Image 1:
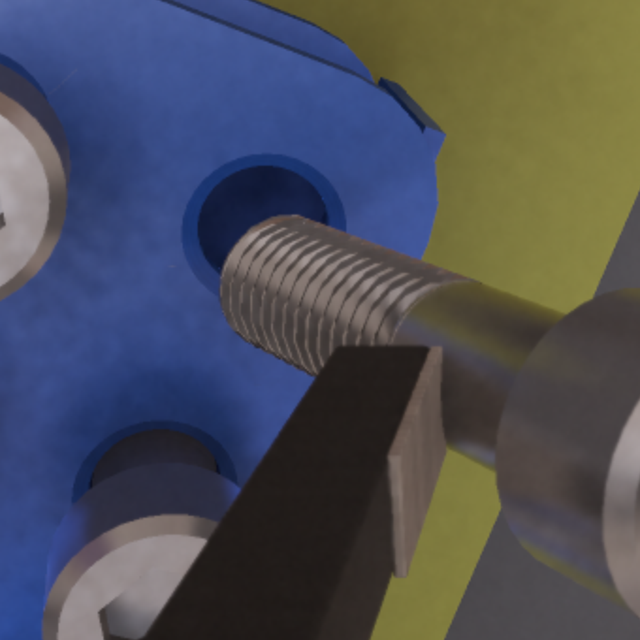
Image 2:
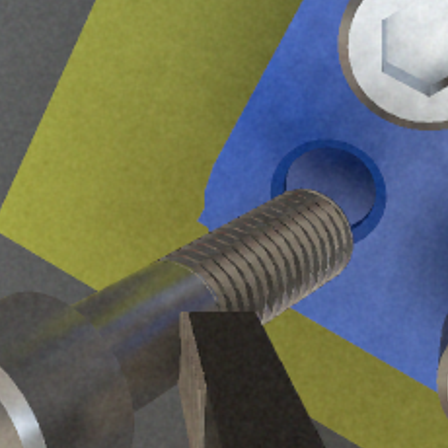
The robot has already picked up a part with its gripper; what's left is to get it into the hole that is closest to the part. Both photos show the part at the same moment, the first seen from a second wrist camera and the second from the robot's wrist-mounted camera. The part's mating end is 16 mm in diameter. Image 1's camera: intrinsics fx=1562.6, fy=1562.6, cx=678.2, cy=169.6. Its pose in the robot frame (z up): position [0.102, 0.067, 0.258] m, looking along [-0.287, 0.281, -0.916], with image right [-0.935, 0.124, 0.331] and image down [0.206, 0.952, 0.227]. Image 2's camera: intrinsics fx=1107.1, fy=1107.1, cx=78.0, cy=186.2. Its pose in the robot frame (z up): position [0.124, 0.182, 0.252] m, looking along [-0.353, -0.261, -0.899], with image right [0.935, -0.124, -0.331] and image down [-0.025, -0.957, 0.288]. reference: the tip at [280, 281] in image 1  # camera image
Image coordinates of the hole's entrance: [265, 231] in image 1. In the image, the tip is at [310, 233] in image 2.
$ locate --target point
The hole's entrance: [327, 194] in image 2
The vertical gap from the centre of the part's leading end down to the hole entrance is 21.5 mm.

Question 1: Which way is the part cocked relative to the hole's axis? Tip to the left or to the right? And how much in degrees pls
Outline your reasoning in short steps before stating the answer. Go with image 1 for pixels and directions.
Tip at [280, 281]
50 mm back along its center line: [532, 393]
If it were straight, that would be at [338, 453]
The difference has a component of 205.8 px to the right
At about 11.6 px/mm, that's 205.8 / 11.6 = 17.7 mm
Its tail end leans asin(17.7 / 50) = 21° that way, so its tip points to the left
Answer: 21 degrees left
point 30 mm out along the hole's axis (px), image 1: [289, 303]
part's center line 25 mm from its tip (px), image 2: [224, 285]
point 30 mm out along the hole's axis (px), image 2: [302, 252]
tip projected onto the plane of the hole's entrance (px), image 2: [328, 194]
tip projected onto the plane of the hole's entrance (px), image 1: [264, 232]
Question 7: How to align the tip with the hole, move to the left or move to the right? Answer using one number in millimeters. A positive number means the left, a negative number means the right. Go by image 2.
+0.1
